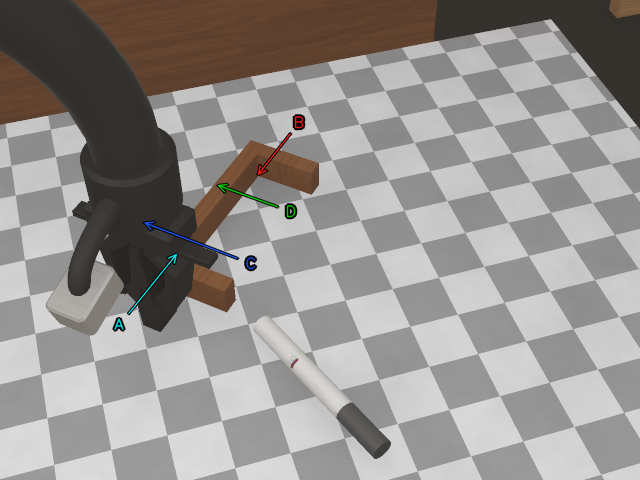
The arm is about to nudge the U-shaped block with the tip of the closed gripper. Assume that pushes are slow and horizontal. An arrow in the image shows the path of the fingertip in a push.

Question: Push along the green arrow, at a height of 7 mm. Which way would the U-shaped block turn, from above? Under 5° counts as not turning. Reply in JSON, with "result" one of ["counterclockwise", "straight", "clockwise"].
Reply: {"result": "counterclockwise"}

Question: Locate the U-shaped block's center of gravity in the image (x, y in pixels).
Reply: (225, 216)
